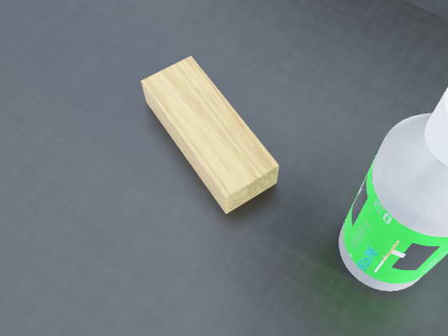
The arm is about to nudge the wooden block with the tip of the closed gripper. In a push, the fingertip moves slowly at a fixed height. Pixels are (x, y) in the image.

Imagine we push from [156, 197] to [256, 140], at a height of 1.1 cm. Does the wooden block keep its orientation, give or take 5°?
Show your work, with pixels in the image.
In the image, it goes mostly right.
The center of mass is at [207, 131].
The push's line passes below the center of mass.
Pushing right, below the center of mass, turns it counterclockwise.
Answer: No.
